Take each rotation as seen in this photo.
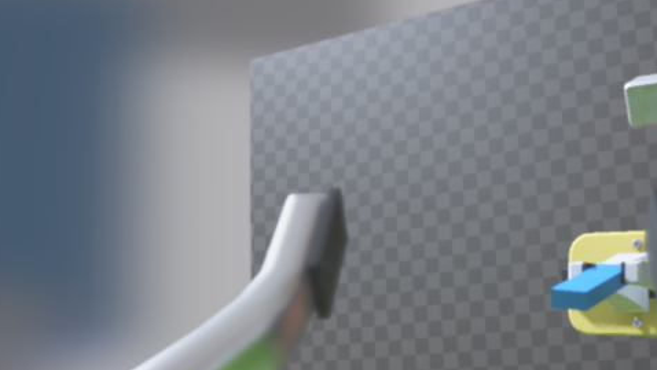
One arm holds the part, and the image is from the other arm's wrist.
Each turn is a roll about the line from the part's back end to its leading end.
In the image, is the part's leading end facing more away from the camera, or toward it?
toward
